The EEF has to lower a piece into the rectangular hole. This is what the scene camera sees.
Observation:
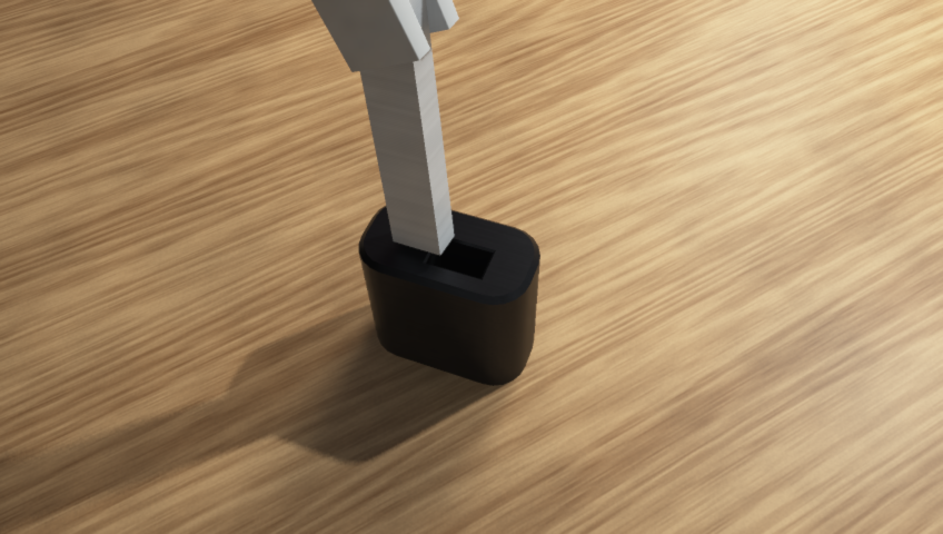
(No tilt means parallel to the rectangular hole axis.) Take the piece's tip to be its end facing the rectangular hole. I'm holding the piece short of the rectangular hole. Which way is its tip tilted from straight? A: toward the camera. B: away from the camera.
A

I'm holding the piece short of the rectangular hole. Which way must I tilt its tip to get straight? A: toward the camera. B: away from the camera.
B

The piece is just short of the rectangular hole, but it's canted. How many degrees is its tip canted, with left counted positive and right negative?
-2.1°

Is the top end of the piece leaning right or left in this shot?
Left.

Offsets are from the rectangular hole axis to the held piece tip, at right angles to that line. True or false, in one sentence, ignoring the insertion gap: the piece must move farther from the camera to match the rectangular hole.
False, it must not move farther from the camera.

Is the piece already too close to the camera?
No

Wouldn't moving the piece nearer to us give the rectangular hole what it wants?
Yes

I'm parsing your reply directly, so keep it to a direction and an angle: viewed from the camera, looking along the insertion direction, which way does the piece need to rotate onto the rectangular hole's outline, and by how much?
counterclockwise 4.8°

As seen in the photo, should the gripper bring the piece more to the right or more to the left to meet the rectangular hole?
It should bring it more to the right.

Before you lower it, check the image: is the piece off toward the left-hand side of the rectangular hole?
Yes

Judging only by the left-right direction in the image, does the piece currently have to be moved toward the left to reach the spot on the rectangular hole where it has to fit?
No
